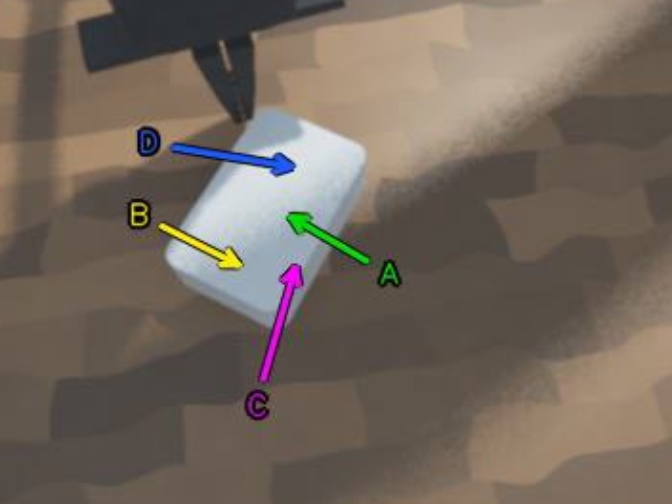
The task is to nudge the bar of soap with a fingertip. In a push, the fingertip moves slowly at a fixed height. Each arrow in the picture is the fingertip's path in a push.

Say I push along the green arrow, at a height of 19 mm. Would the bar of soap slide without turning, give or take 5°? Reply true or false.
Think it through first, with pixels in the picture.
The push goes from (366, 261) to (291, 216).
In the picture, it goes mostly left.
The center of mass is at (272, 214). Projected to the push's height, it's at (270, 207).
The push's line passes through the center of mass.
Pushing left, through the center of mass, slides it with almost no turn.
Answer: true
